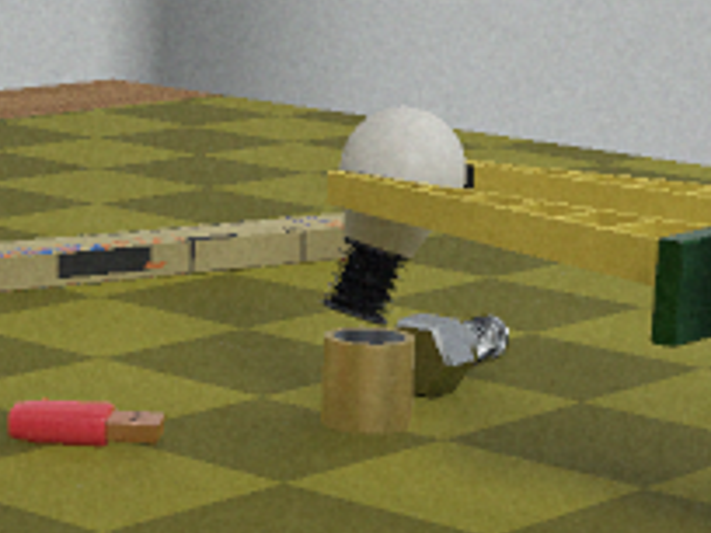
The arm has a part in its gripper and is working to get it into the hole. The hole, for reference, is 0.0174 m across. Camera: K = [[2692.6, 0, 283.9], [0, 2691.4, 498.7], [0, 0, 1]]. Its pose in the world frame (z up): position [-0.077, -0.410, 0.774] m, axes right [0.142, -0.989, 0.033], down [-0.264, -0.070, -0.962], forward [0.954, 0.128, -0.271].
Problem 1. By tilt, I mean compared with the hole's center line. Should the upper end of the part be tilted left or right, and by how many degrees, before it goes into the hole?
Left, 16 degrees
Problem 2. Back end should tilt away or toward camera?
toward
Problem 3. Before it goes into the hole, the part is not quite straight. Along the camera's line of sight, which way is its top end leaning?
Away from the camera
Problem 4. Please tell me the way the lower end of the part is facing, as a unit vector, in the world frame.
[-0.17, 0.26, -0.95]
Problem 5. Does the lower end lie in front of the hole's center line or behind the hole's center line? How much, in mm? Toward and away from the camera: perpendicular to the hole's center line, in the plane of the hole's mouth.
Can't tell exactly from this view: probably between 10.0 mm in front and 6.0 mm behind. A closer look or another angle would help.
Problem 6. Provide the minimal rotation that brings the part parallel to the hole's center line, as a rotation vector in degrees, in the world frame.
[-15, -10, 0]
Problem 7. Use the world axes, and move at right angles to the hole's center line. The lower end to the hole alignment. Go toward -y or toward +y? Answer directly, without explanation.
-y
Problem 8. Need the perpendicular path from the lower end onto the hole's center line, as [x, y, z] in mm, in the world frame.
[5.0, -3.4, 0.0]
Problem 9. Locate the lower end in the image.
(354, 315)
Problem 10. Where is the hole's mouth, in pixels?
(369, 336)
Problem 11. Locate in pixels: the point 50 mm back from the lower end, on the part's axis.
(423, 111)
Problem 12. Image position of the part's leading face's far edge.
(352, 313)
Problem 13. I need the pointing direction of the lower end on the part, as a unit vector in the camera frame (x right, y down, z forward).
[-0.32, 0.94, 0.13]
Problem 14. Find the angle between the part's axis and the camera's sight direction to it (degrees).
87°
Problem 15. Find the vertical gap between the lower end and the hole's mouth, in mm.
5.8 mm
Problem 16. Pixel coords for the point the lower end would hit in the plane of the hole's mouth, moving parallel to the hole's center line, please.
(353, 339)
